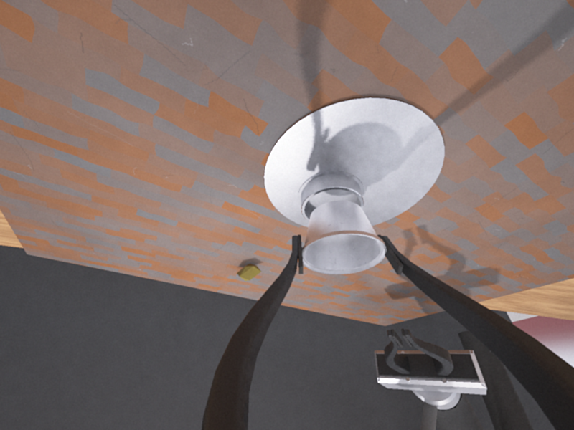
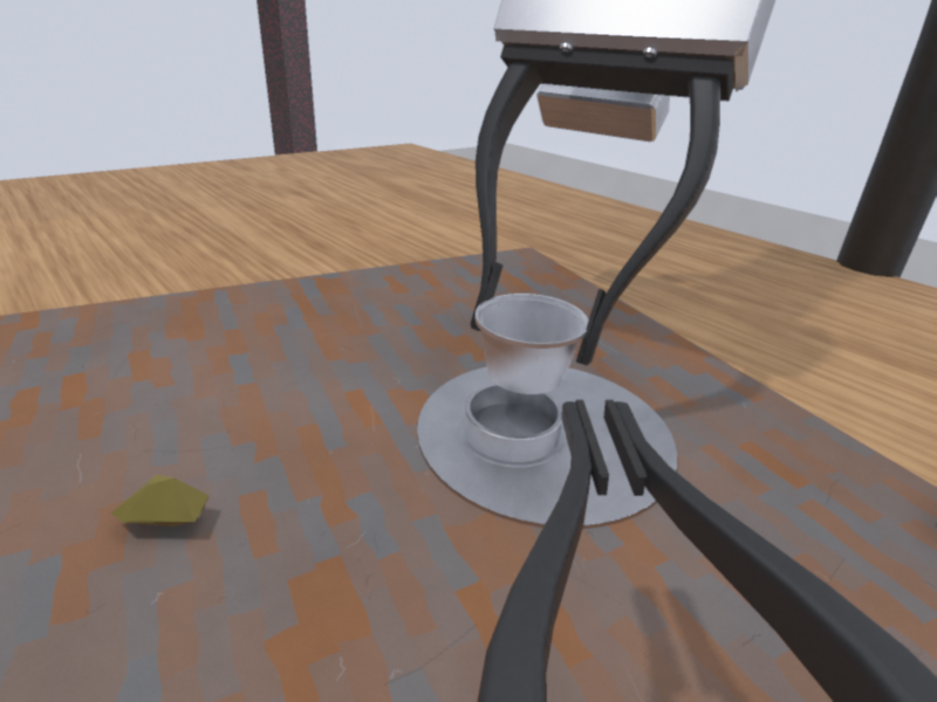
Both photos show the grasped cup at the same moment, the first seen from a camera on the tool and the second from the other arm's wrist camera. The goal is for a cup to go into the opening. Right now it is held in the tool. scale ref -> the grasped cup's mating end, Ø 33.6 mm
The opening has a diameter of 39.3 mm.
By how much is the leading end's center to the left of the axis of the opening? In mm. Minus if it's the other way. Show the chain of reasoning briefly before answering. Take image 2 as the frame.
Leading end at x=525, y=373, opening at x=514, y=408
Gap along the axis ≈ 14.3 mm
Pushed straight in, it lands at x=522, y=399
Its miss has a component of 7.4 px right
Scale that way ≈ 2.23 px/mm
Offset = 7.4 / 2.23 = 3.3 mm
Answer: -3.3
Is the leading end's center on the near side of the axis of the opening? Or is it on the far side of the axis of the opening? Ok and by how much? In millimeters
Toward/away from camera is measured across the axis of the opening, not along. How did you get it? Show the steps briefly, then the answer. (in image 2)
Image 2: leading end at x=525, y=373, opening at x=514, y=408
Image 1: leading end at x=336, y=217, opening at x=332, y=209
Let g be the gap along the axis, d the offset away from image 2's camera, and s the offset to the right in image 2
s ≈ 3.3 mm
In image 2 it looks 16.1 mm out along the axis: 0.82 g + 0.57 d = 16.1
In image 1 it looks 5.9 mm out along the axis: 0.78 g - 0.62 d - 0.12 s = 5.9
Solving: g = 14.2 mm, d = 7.8 mm
Answer: far side, 7.8 mm
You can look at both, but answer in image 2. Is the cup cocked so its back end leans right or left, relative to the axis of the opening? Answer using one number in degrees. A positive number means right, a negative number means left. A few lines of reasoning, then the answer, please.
Leading end at x=525, y=373
20 mm back along its center line: x=530, y=333
If it were straight, that would be at x=530, y=333
The difference has a component of 0.0 px left
At about 2.36 px/mm, that's 0.0 / 2.36 = 0.0 mm
Its back end leans asin(0.0 / 20) = 0° that way
Answer: 0
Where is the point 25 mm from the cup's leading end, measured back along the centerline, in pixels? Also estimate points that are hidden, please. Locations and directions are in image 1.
x=341, y=252
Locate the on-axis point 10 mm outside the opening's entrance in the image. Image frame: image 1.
x=333, y=220
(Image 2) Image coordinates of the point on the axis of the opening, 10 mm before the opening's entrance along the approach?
x=516, y=389
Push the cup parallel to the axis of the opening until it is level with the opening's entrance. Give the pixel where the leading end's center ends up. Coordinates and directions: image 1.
x=333, y=201
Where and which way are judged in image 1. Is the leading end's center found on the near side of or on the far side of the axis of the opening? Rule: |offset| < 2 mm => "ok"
near side
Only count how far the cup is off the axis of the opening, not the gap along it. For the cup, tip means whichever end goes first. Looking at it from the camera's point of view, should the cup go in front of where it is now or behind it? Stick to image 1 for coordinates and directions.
behind
